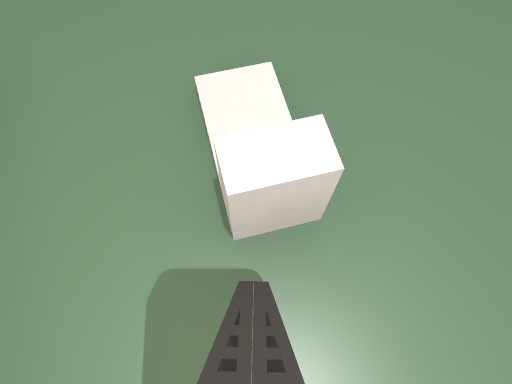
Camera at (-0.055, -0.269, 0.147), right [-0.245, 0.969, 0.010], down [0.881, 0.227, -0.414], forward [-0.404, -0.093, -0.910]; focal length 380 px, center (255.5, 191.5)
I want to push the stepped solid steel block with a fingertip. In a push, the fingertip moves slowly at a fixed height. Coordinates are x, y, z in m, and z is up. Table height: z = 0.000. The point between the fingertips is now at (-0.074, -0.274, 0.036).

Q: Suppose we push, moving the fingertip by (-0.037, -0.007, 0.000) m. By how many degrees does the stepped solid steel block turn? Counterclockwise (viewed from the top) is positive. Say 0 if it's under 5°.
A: 0

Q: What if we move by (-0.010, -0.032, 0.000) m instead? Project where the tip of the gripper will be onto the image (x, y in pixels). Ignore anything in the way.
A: (160, 231)

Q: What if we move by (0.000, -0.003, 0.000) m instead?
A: (243, 287)
